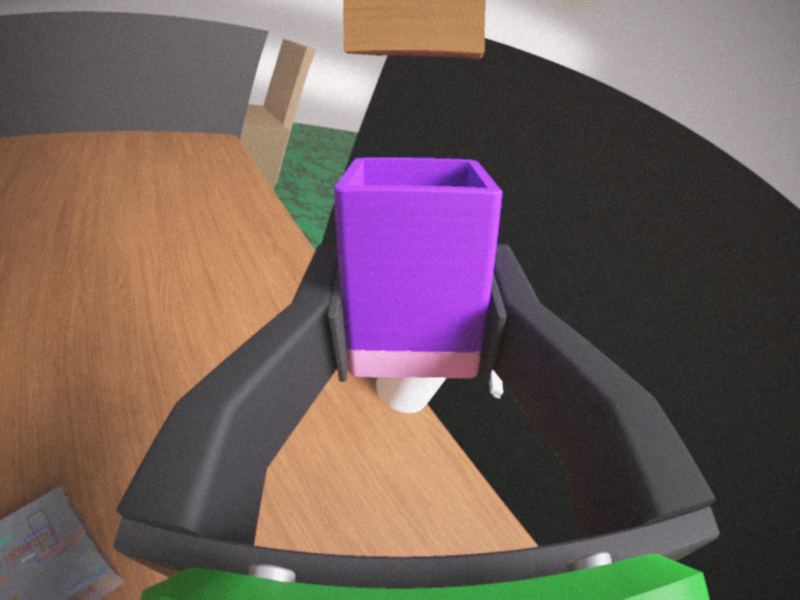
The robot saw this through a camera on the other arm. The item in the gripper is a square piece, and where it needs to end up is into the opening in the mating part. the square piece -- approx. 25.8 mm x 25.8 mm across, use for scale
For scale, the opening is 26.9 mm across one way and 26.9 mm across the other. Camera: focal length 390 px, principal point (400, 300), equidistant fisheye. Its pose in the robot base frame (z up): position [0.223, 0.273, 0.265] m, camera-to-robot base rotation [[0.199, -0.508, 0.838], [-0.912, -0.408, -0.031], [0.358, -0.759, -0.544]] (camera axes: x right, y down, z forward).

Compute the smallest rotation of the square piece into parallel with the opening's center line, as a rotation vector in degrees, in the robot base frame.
[-1, 3, -1]

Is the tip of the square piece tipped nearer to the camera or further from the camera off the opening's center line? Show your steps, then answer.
If it were straight, the square piece would be seen about 95° from end-on
It's seen about 92° from end-on
Its rear end leans 95 - 92 = 3° nearer to the camera, so its tip points further from the camera
=> further

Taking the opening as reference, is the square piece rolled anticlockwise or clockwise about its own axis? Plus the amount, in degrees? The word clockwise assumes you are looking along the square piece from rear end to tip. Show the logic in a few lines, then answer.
Across its tip, its midline runs from (364, 54) to (479, 57)
Matched to the opening, that would run from (362, 54) to (478, 57)
So it's rolled about 8° clockwise
=> 8° clockwise

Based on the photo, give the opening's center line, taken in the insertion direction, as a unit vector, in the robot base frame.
[0.00, -0.36, -0.93]

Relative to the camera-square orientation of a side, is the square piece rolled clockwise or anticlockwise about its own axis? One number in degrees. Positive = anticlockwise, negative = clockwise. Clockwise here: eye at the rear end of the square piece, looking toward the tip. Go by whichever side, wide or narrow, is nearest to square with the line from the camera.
-7

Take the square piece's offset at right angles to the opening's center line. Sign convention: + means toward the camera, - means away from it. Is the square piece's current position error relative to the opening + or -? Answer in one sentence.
The error is -.

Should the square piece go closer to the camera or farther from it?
Closer

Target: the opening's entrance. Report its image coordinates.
(417, 170)

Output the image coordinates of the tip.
(420, 54)

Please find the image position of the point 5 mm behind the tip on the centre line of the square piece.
(421, 32)

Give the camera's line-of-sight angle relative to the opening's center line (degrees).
78

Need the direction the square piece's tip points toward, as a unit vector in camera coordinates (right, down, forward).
[-0.01, 0.82, 0.57]

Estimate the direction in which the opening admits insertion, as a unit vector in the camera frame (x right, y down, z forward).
[0.00, 0.86, 0.52]

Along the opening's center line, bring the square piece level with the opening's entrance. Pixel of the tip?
(419, 169)

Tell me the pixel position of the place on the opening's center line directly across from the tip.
(418, 53)

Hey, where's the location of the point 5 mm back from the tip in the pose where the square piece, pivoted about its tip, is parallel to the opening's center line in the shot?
(421, 32)
